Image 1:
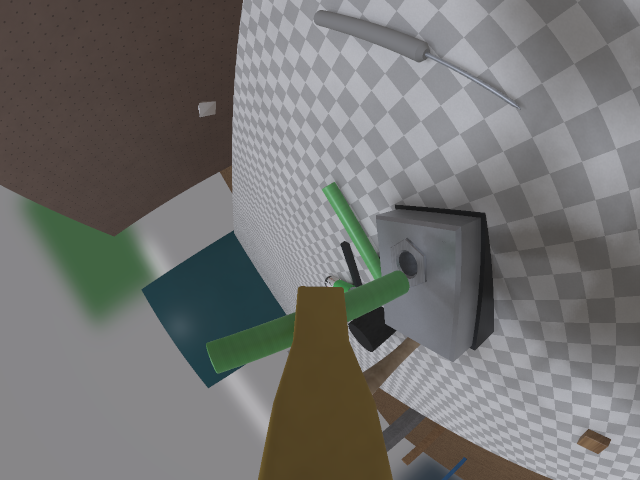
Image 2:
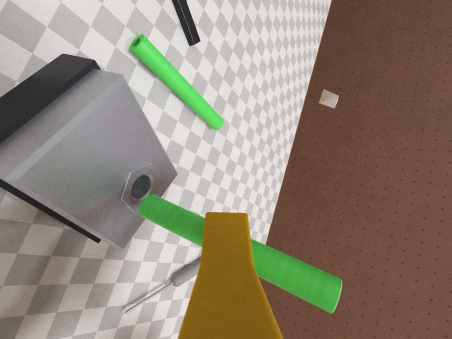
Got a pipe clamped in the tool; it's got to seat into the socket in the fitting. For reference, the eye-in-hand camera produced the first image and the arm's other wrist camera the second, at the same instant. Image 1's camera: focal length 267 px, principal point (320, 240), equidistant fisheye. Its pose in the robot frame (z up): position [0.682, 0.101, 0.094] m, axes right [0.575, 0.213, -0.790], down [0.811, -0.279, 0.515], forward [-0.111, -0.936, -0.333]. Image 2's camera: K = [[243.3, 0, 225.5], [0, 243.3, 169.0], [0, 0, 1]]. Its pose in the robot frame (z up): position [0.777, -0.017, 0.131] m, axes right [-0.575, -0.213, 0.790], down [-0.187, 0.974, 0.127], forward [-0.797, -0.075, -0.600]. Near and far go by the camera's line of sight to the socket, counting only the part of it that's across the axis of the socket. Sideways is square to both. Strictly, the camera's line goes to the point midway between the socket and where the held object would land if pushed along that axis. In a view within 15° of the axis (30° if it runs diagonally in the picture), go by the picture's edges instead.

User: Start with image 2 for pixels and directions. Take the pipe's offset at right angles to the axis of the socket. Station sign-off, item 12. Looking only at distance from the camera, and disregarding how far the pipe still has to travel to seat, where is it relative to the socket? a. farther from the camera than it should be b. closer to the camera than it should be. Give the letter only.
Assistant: b

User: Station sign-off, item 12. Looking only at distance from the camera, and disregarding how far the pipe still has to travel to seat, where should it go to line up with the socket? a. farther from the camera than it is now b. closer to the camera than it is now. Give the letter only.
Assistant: a
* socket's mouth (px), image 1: (406, 264)
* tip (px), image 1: (400, 282)
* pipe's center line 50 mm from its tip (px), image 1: (296, 327)
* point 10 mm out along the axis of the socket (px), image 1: (391, 271)
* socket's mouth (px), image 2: (142, 187)
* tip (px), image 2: (148, 205)
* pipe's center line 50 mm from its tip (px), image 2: (248, 253)
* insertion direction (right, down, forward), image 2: [-0.87, -0.30, 0.39]
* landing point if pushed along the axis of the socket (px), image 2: (130, 197)
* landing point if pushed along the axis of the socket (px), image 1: (418, 273)

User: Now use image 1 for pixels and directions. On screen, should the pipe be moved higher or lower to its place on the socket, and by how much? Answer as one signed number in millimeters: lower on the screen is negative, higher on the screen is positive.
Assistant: +6 mm
